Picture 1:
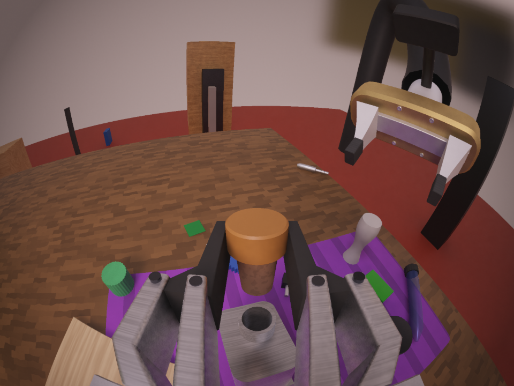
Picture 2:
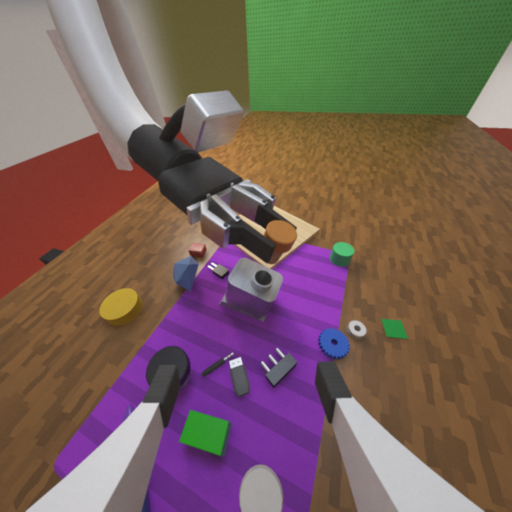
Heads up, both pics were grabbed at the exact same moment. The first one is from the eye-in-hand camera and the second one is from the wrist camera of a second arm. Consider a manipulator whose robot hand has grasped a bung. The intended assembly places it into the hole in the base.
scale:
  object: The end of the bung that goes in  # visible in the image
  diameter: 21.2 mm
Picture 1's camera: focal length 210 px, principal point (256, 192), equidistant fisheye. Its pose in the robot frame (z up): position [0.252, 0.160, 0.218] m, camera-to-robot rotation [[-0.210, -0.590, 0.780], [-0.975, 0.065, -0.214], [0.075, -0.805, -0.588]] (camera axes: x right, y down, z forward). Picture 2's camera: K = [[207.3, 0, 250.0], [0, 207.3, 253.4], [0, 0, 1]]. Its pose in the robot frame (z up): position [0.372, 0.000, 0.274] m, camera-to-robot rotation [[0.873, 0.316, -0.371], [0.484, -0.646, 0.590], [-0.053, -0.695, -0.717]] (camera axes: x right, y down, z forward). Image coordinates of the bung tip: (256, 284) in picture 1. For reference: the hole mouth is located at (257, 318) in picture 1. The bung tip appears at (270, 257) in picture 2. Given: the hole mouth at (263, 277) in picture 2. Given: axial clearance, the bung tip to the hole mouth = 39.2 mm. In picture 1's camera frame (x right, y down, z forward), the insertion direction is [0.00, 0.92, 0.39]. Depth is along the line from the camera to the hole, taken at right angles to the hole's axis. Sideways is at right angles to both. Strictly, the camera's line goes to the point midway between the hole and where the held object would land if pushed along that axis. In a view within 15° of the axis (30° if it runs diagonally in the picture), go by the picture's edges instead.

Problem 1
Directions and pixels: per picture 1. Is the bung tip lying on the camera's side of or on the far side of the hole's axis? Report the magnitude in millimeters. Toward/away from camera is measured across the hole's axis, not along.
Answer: 2 mm to the camera's side
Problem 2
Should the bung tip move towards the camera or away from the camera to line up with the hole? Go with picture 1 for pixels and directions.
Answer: Away
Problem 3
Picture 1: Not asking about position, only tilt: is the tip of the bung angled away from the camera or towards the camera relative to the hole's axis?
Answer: Towards
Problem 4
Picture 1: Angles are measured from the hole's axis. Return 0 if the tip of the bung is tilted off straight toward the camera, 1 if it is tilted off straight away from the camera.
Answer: 0
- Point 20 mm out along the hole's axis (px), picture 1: (257, 302)
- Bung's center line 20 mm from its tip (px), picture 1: (256, 257)
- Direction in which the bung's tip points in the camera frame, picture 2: [-0.19, 0.59, 0.78]
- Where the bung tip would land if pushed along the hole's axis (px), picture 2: (262, 276)
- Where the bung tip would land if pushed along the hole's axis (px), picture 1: (256, 320)
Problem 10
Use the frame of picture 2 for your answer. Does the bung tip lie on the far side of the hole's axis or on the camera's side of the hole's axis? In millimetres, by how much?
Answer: 1 mm to the far side
